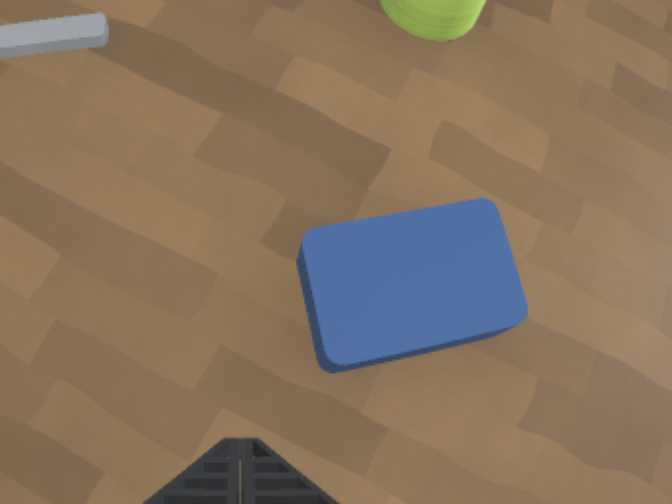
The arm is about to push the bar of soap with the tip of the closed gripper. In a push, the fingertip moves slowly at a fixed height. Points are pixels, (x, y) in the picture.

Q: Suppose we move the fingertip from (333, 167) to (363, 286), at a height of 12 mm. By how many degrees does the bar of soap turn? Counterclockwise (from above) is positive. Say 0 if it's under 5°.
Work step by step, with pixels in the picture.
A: In the picture, it goes mostly down.
The center of mass is at (410, 285).
The push's line passes left of the center of mass.
Pushing down, left of the center of mass, turns it counterclockwise.
Answer: 27
